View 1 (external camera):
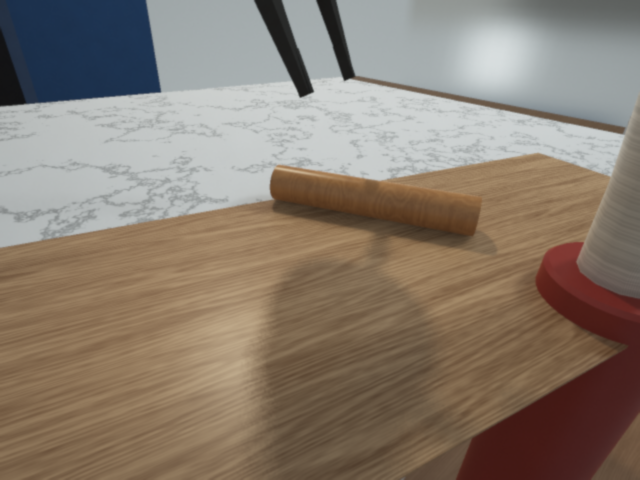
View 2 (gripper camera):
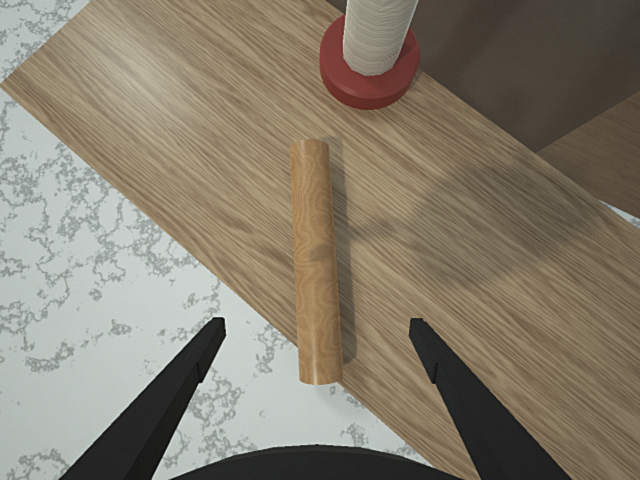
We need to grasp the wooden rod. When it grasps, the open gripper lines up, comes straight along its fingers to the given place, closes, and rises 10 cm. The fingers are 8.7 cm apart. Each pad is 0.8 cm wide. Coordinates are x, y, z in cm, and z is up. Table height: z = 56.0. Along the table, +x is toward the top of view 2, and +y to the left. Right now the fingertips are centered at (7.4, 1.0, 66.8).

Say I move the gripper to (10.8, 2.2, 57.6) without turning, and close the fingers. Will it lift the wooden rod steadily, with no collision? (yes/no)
yes

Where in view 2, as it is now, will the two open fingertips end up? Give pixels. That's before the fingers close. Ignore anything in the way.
(248, 265) and (356, 266)

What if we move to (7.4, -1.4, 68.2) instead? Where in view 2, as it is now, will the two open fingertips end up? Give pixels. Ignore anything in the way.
(272, 331) and (475, 331)

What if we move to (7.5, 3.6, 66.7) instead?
(173, 323) and (355, 324)

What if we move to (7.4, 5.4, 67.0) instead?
(130, 327) and (316, 327)

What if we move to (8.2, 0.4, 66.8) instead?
(240, 309) and (422, 310)
